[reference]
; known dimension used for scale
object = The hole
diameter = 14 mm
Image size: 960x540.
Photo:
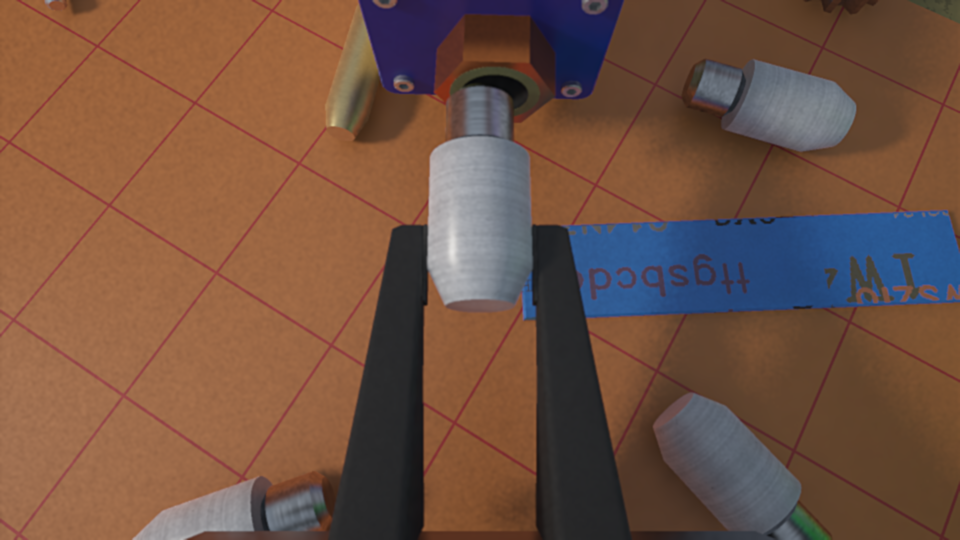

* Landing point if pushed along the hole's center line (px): (480, 88)
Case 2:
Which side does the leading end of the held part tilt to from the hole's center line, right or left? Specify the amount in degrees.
2° left
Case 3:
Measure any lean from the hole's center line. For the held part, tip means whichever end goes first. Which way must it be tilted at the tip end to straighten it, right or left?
right
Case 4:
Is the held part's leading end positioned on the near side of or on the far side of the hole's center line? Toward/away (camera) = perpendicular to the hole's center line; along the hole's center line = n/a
Near side
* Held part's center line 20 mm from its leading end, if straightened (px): (476, 189)
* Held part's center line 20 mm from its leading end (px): (479, 189)
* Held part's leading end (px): (479, 97)
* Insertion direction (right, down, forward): [0.04, -0.96, 0.27]
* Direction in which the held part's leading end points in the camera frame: [0.00, -0.97, 0.26]
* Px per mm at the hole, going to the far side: 2.8
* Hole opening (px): (494, 94)
